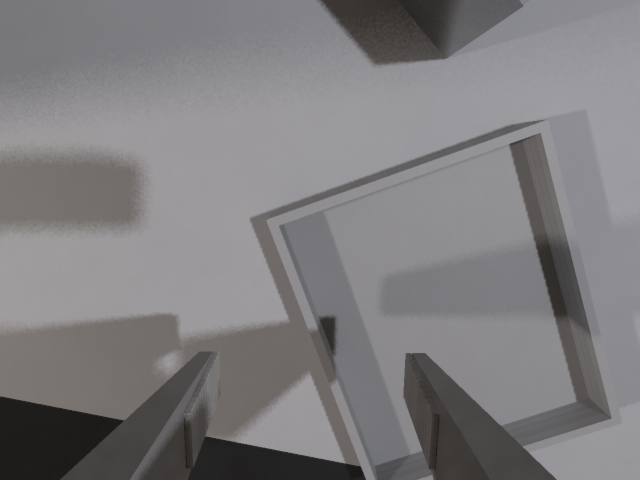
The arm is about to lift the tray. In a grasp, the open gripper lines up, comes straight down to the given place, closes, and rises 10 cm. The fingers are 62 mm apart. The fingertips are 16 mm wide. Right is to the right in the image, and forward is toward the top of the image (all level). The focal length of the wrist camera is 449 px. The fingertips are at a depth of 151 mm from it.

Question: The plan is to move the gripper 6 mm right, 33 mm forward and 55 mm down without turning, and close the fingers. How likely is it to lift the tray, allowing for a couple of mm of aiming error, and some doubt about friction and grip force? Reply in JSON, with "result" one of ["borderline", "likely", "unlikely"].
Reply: {"result": "likely"}
